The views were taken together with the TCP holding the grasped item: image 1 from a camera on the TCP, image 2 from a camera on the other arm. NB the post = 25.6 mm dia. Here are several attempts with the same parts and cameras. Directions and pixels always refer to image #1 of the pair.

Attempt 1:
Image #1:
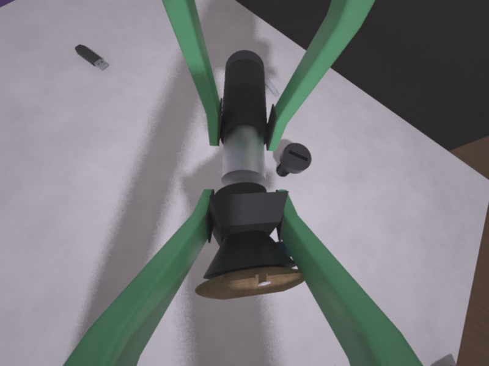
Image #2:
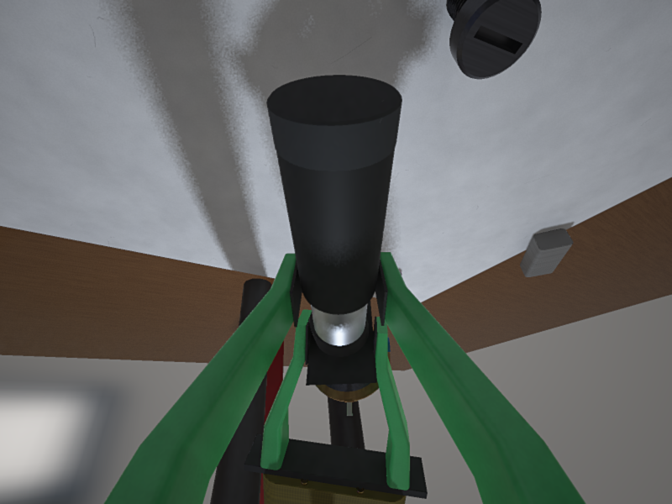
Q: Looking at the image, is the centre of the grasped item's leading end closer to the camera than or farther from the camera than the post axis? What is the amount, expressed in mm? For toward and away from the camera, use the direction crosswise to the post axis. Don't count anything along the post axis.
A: 5.5 mm farther
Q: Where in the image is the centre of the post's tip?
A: (243, 181)

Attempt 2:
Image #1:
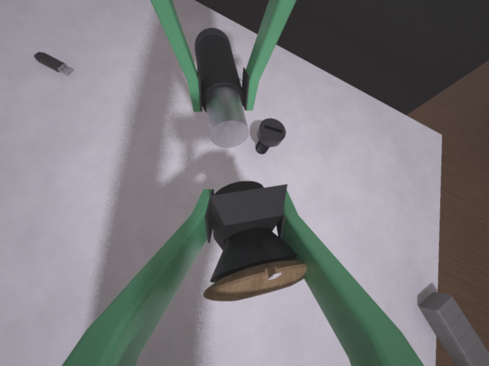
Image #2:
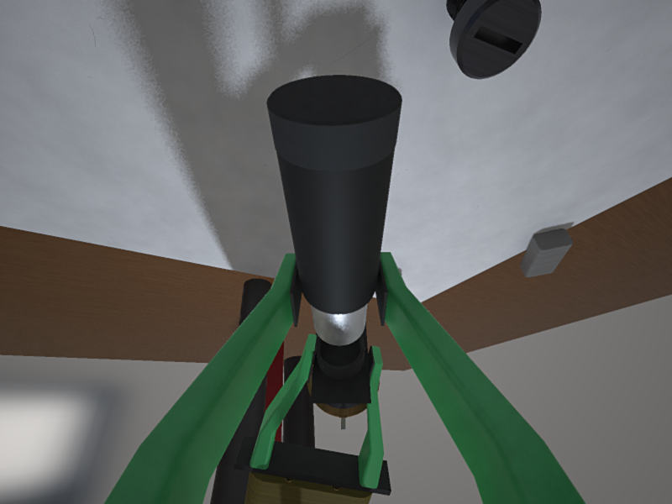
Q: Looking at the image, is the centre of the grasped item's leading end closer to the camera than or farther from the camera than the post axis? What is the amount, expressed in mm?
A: 6.3 mm farther
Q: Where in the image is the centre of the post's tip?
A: (229, 135)
